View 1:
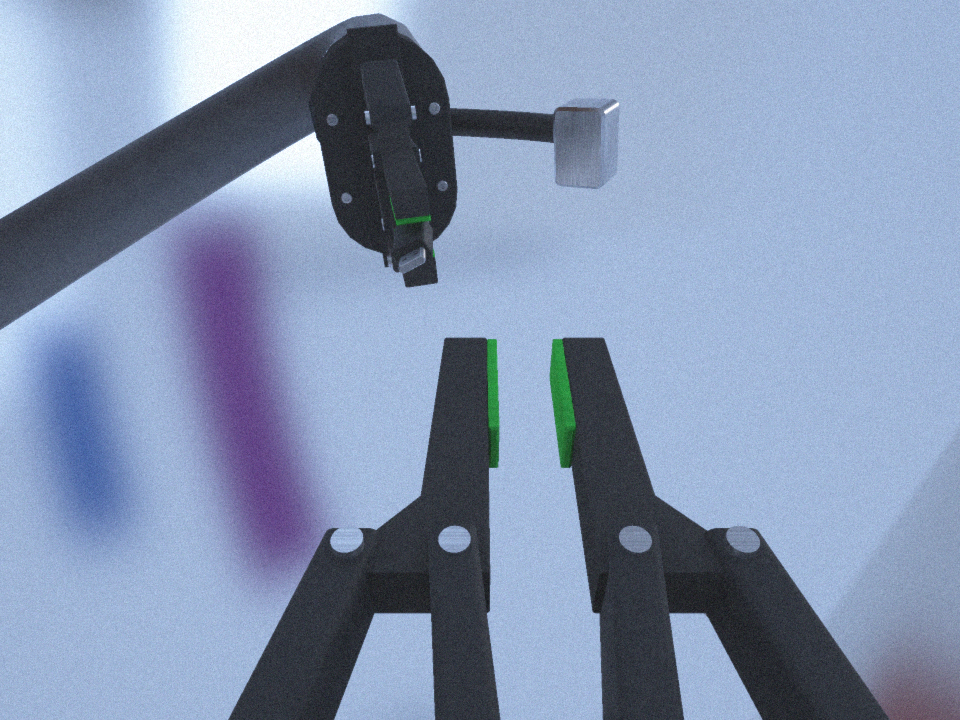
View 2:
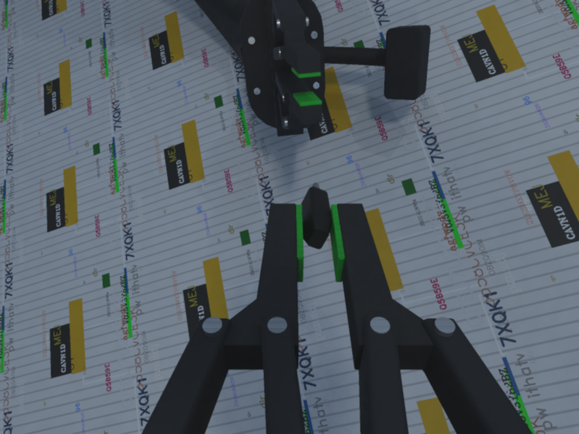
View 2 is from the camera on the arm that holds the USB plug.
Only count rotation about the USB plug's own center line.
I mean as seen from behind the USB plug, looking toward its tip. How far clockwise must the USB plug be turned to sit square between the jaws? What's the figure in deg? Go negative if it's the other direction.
-23
